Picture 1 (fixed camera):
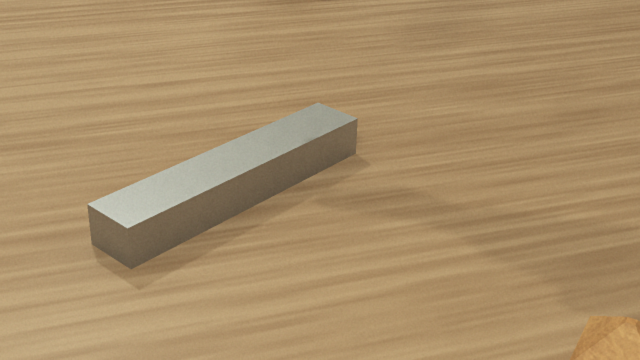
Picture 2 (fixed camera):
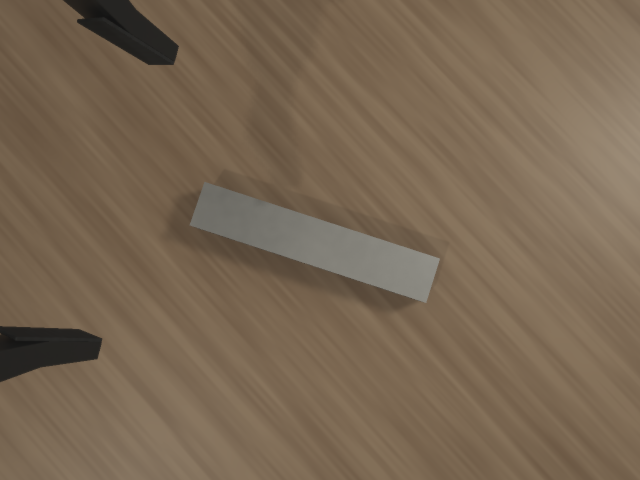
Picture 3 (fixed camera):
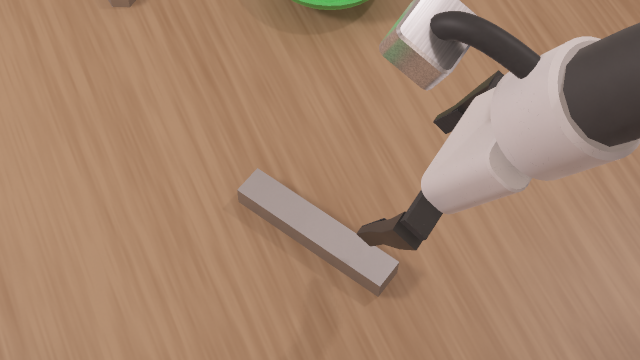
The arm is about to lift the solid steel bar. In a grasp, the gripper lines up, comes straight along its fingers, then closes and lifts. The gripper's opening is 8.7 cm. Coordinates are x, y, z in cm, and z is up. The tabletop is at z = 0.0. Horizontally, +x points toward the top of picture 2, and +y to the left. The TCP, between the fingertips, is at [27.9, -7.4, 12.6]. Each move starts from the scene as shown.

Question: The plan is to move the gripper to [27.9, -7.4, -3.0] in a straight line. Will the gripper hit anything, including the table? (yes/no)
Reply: yes

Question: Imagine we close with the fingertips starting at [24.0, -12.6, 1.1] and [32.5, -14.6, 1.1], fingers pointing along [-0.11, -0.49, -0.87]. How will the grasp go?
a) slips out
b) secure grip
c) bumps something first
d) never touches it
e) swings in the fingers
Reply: b

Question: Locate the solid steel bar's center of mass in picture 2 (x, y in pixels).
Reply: [314, 242]

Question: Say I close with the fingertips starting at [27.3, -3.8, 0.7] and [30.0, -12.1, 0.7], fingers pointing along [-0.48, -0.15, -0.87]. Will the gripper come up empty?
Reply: Yes

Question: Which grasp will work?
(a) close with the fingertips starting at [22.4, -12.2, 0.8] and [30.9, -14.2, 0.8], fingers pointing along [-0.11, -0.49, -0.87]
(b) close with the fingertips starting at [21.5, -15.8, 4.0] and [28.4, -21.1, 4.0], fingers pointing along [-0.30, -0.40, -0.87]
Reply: (a)

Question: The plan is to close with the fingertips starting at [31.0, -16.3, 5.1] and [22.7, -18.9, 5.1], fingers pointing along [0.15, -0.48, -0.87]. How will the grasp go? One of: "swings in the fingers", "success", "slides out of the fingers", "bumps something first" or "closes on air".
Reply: closes on air

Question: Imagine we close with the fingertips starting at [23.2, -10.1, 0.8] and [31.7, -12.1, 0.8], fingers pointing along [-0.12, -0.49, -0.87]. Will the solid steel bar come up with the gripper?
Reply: Yes.

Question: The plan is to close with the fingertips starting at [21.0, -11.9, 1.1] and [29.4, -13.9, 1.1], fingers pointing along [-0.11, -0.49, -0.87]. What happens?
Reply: It's held firmly, and lifts cleanly.

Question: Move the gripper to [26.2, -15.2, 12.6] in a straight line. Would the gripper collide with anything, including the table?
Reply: No

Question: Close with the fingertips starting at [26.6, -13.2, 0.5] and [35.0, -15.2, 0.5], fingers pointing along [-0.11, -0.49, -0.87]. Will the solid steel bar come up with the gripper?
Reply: No

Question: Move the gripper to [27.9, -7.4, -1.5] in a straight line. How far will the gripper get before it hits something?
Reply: About 12.4 cm

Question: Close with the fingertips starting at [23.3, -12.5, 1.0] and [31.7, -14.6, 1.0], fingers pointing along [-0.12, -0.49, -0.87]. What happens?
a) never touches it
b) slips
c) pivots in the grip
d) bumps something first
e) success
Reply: e
